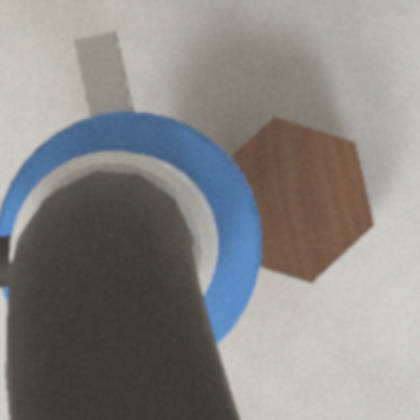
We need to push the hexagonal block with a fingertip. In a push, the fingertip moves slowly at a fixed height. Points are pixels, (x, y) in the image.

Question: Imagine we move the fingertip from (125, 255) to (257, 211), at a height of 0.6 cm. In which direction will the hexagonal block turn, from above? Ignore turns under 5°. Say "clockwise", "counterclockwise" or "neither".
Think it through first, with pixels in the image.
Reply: In the image, it goes mostly right.
The center of mass is at (292, 199).
The push's line passes through the center of mass.
Pushing right, through the center of mass, slides it with almost no turn.
Answer: neither
